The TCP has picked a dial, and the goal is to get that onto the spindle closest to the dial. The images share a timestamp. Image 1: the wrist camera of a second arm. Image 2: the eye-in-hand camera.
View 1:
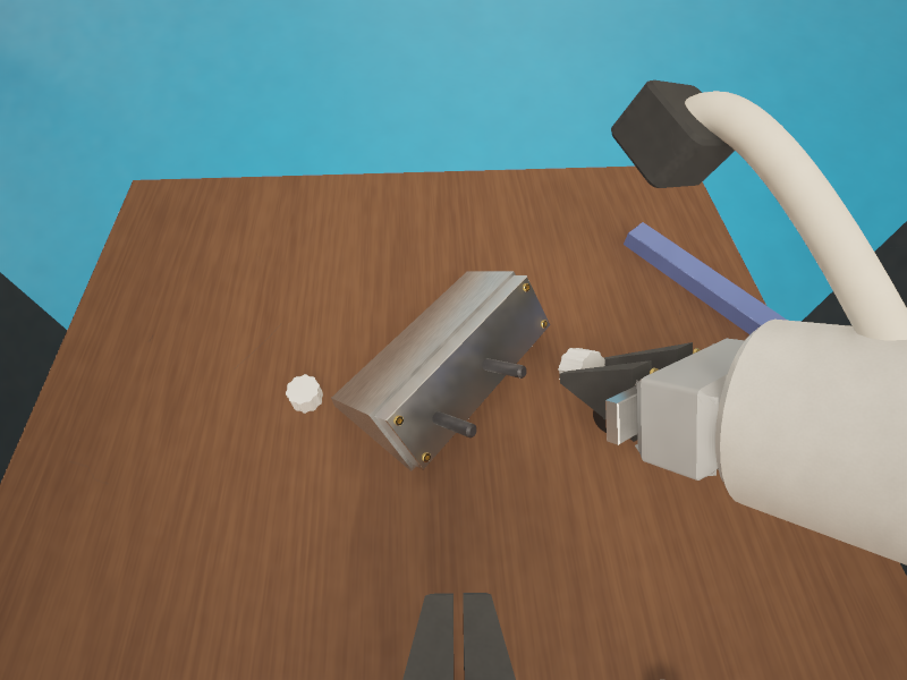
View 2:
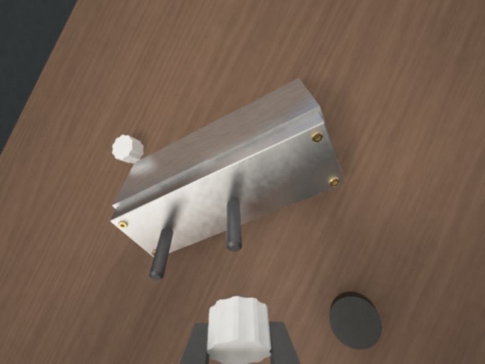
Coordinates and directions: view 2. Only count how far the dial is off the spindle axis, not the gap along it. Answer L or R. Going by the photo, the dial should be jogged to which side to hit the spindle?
L
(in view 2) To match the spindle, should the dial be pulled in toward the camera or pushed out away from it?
Pushed out
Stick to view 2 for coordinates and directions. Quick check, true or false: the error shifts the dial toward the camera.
True
